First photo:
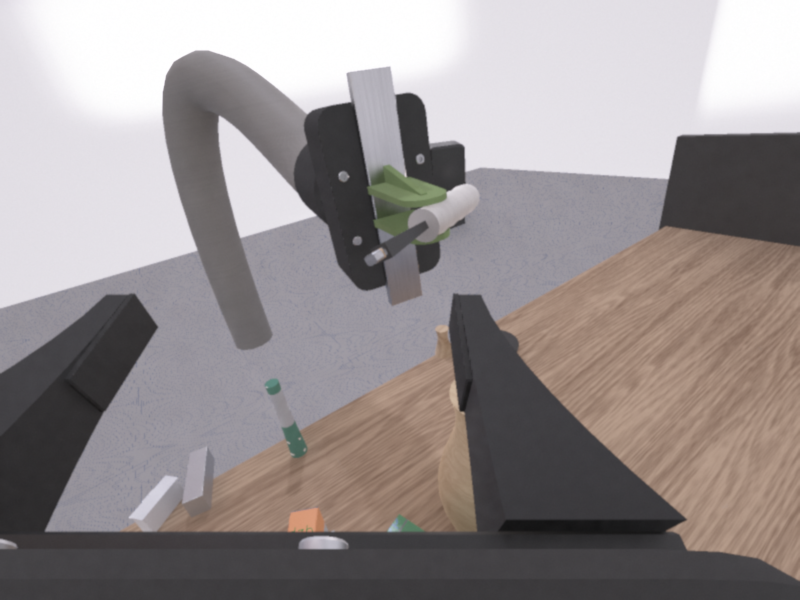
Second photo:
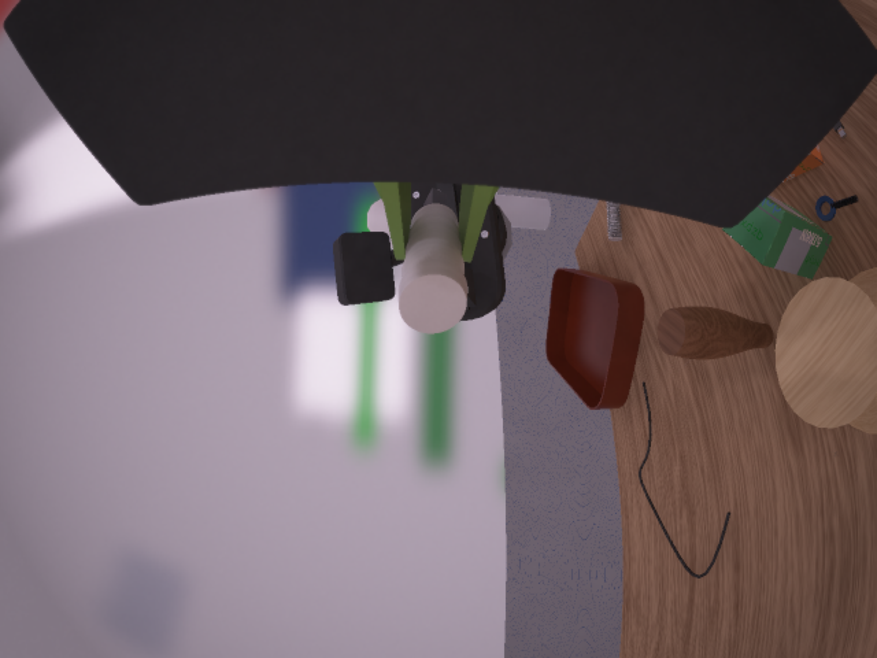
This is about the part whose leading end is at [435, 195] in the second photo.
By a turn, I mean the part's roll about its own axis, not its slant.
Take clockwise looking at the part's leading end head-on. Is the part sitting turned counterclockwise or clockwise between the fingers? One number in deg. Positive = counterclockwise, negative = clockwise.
25

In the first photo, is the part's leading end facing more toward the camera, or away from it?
Toward

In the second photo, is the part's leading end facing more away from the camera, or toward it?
Away

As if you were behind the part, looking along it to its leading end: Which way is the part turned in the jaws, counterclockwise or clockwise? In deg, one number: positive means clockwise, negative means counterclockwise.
25

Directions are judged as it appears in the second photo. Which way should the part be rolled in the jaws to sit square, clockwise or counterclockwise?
Counterclockwise
